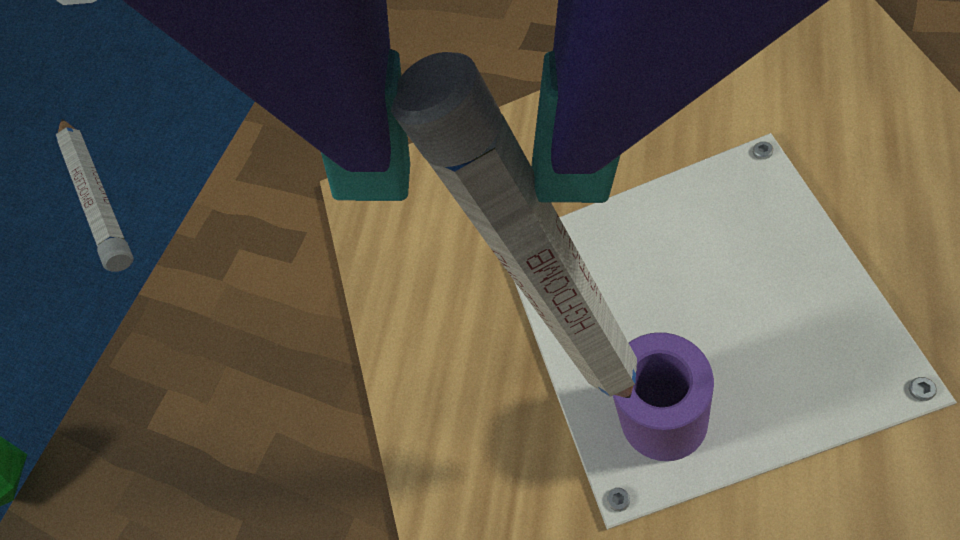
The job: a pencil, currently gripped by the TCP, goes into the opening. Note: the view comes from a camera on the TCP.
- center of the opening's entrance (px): (660,378)
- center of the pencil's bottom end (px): (628,395)
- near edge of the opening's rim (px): (664,406)
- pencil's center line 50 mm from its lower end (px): (553,277)
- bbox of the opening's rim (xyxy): [631, 352, 690, 406]
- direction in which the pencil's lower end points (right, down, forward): [0.40, 0.51, 0.76]
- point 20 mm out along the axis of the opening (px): (658,348)
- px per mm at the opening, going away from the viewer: 4.3
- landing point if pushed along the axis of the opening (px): (630,407)

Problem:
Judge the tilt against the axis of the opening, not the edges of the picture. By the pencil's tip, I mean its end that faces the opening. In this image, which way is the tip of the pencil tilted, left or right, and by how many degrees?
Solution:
Right, 9 degrees

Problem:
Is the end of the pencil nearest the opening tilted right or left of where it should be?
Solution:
right

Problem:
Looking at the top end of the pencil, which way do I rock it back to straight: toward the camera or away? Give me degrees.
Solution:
Toward the camera, 6°

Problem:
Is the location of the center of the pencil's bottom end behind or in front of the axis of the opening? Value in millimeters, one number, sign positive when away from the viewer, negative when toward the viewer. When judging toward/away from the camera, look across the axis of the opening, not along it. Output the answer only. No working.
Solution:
-5.9

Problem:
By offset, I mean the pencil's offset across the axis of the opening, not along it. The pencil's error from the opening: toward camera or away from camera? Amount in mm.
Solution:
Toward camera, 5.9 mm.
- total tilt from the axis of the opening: 11 degrees
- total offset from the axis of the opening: 9.4 mm
